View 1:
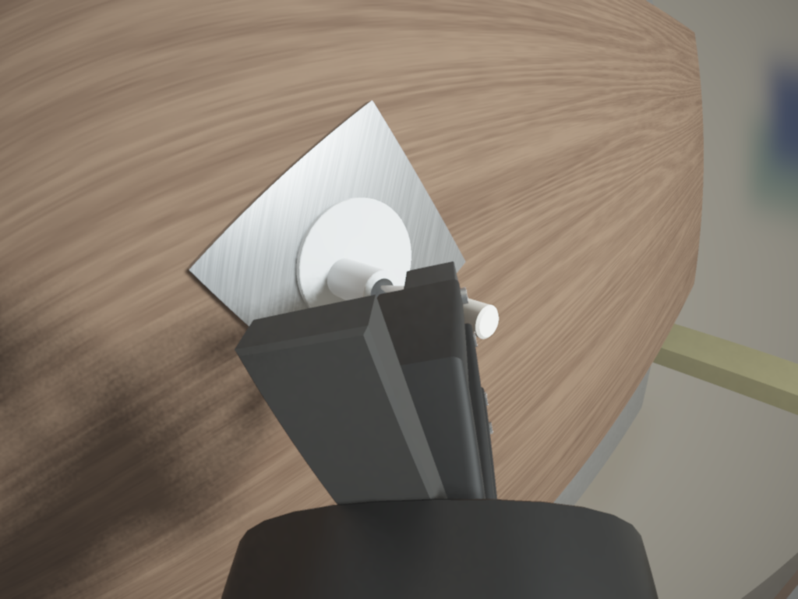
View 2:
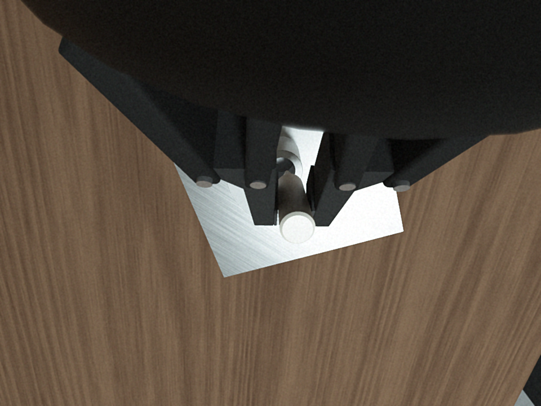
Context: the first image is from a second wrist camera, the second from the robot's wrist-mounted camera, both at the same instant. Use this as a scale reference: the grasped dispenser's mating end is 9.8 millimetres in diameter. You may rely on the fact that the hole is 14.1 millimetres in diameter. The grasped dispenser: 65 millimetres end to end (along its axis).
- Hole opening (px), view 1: (382, 292)
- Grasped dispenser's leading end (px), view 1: (382, 287)
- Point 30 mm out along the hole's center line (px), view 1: (425, 309)
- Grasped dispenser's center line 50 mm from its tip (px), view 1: (459, 312)
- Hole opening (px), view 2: (281, 170)
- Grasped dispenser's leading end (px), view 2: (287, 172)
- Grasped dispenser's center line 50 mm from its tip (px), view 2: (294, 211)
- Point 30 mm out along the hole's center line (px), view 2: (282, 191)
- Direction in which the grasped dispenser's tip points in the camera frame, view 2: [-0.01, -0.38, 0.92]
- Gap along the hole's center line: 0.2 mm
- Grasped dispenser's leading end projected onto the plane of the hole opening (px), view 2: (287, 172)
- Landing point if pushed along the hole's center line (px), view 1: (382, 287)
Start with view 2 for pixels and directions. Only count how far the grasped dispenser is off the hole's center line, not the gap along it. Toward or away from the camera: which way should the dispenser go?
Toward the camera
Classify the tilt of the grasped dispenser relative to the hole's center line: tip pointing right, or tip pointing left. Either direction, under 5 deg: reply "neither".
neither
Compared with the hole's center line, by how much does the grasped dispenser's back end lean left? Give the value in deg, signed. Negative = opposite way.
-2
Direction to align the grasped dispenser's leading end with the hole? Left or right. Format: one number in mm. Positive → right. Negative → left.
-2.6
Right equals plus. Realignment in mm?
-2.6 mm
